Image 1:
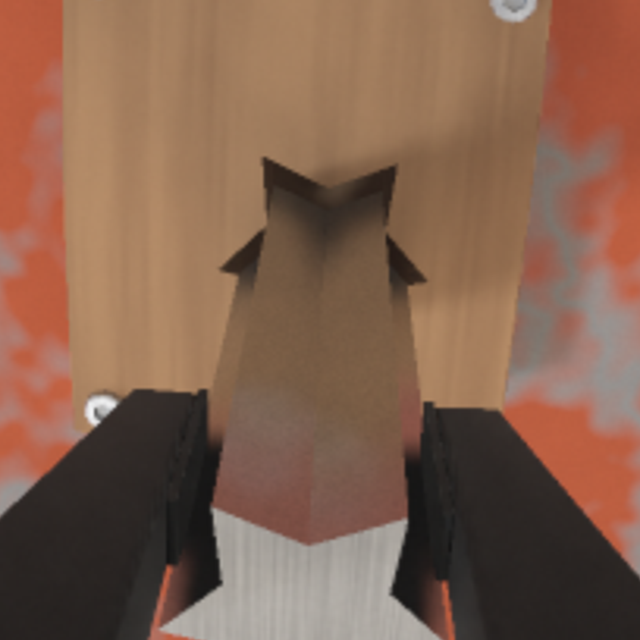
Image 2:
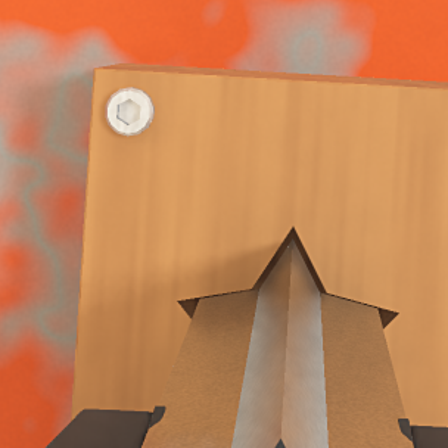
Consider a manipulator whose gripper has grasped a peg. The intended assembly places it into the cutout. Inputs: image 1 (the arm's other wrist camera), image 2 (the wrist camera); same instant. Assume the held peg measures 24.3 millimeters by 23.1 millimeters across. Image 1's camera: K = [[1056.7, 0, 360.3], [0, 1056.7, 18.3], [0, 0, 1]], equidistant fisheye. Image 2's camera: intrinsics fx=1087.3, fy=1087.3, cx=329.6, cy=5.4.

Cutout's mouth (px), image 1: [325, 245]
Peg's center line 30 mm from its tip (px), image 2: [282, 409]
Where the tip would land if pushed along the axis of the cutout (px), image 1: [324, 255]
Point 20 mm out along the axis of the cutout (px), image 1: [321, 309]
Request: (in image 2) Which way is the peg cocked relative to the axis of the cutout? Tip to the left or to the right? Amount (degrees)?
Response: 0°
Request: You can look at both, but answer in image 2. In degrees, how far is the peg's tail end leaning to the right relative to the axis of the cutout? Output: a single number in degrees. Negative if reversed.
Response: 0
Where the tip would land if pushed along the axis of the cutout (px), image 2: [287, 332]
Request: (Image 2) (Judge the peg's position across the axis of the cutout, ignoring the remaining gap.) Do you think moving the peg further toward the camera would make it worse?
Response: Yes
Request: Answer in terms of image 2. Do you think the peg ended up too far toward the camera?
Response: Yes
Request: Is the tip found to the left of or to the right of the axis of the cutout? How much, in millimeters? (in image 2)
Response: 0.0 mm
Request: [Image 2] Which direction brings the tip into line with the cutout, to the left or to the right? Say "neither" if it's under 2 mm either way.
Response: neither
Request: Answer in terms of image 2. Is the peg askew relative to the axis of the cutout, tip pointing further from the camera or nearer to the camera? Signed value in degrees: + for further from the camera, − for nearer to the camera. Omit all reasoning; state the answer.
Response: 0
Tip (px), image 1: [324, 255]
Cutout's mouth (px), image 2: [286, 343]
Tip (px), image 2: [287, 332]
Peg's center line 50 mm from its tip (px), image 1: [313, 457]
